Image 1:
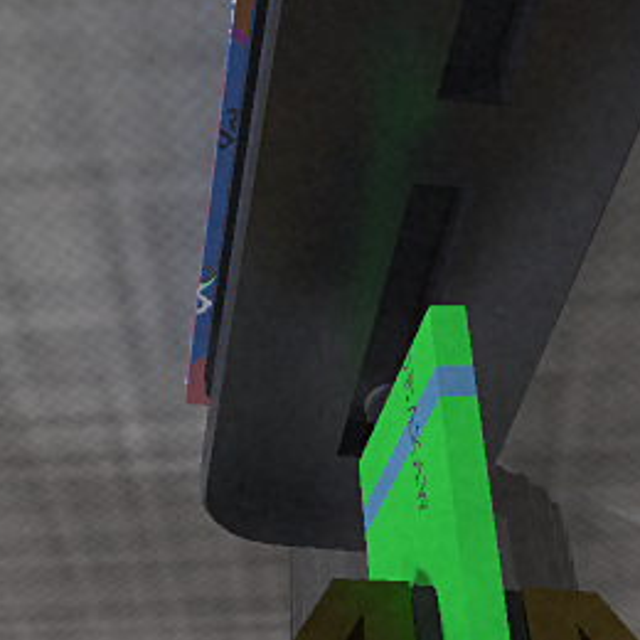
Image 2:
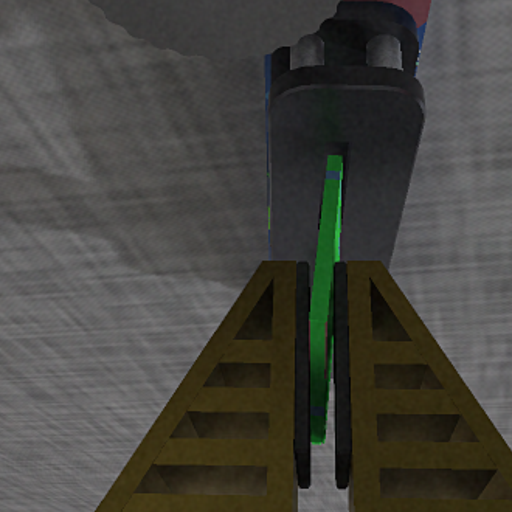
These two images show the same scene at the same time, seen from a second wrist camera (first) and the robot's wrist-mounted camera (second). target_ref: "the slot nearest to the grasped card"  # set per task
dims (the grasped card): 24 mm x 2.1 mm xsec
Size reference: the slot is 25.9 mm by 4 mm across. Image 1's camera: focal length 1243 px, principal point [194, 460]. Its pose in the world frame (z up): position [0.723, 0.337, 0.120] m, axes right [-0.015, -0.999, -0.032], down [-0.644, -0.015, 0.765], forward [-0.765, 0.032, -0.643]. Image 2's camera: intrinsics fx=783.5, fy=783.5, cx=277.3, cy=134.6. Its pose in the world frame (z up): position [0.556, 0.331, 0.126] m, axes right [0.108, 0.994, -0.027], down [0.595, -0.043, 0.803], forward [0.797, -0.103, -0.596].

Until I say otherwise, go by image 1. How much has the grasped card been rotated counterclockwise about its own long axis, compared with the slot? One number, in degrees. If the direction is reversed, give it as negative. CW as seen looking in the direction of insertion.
3
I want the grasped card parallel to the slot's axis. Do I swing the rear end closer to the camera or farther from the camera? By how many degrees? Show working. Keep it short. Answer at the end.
Leading end at [404, 392]
10 mm back along its center line: [420, 535]
If it were straight, that would be at [417, 511]
The difference has a component of 30.6 px farther from the camera
At about 9.63 px/mm, that's 30.6 / 9.63 = 3.2 mm
Its rear end leans asin(3.2 / 10) = 19° that way, so its leading end points closer to the camera
Answer: closer, 19°
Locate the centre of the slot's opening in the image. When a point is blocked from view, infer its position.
[399, 337]
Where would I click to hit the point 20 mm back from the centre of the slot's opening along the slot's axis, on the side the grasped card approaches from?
[424, 577]
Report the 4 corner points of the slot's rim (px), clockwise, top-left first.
[412, 182], [477, 189], [388, 460], [336, 455]
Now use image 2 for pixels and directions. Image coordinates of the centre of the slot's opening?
[333, 189]
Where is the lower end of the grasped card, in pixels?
[333, 215]
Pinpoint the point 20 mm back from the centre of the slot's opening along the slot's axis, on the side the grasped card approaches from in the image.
[335, 305]
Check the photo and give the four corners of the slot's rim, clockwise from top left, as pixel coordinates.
[324, 141], [352, 142], [341, 230], [317, 229]
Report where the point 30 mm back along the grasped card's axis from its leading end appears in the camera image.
[318, 373]
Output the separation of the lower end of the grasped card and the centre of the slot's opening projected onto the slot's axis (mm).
5.0 mm
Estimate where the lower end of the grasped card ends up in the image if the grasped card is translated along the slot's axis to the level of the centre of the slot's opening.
[333, 188]
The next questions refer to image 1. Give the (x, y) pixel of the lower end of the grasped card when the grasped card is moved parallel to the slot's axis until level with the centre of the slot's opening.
[399, 339]
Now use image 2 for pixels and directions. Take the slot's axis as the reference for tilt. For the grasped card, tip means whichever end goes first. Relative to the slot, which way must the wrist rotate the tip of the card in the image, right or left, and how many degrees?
Left, 4 degrees
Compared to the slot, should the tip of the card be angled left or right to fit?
Left.
